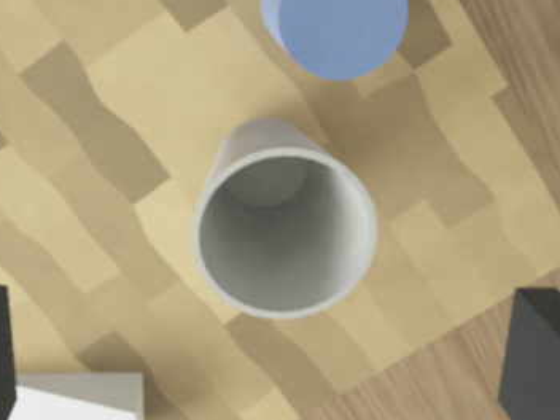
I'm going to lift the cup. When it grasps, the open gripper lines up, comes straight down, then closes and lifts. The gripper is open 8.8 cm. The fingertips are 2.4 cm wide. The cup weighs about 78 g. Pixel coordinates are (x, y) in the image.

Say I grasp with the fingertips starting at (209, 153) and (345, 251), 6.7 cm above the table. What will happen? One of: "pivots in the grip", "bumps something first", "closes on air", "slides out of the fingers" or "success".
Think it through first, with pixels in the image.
Way in: clear.
The fingers overlap it by 3.4 cm from their tips.
Width at the pads: 8.2 cm
Once gripped, the pads press on it head-on.
Weight: about 78 g
Center of mass: (272, 193), 0.3 cm horizontally from the middle of where it's gripped
The pads can hold that.
Answer: success
